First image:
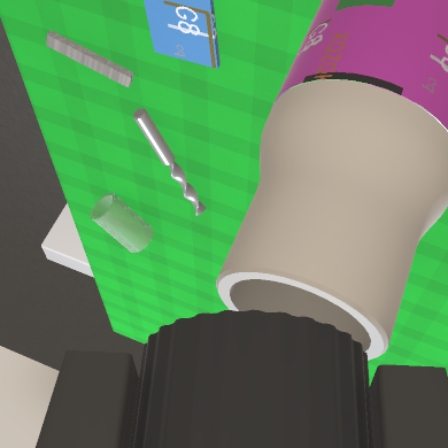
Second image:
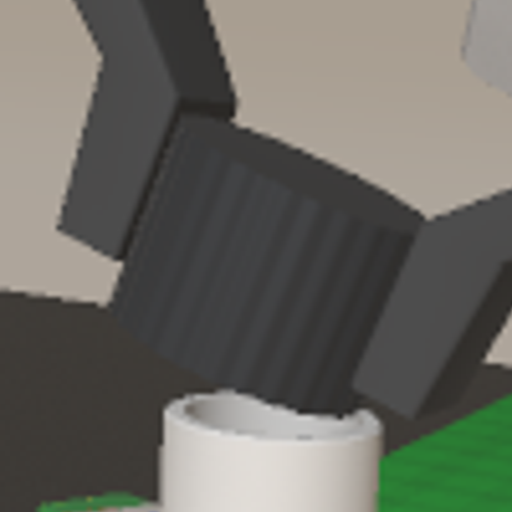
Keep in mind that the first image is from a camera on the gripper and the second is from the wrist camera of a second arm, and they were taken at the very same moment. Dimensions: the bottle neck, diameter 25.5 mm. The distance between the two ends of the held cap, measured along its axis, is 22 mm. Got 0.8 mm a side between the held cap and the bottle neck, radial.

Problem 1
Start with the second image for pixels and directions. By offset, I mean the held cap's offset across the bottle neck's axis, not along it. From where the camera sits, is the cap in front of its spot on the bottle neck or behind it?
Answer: in front

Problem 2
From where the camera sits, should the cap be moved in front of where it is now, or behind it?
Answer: behind

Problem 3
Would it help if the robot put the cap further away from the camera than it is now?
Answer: Yes

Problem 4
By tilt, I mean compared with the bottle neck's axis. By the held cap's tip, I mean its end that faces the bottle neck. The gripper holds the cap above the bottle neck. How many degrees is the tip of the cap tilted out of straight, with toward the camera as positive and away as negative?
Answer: -4°

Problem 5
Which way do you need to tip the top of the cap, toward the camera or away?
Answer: away

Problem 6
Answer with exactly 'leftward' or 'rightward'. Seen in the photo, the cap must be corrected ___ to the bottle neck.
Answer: rightward

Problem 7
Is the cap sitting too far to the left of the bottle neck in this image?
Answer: Yes

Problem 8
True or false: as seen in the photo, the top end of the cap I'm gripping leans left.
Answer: False
